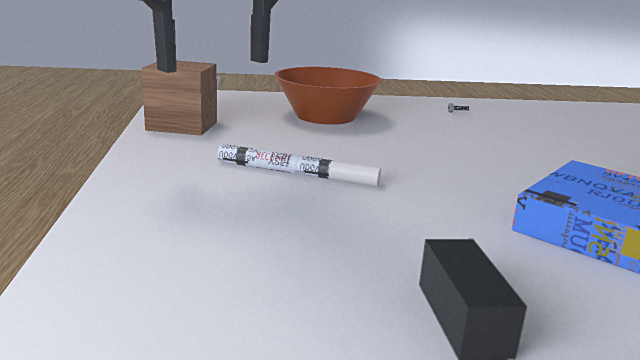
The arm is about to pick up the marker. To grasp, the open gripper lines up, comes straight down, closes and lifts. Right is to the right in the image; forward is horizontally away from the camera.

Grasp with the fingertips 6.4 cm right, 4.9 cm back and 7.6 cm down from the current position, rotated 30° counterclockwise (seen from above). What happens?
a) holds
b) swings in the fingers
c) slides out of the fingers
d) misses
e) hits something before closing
a
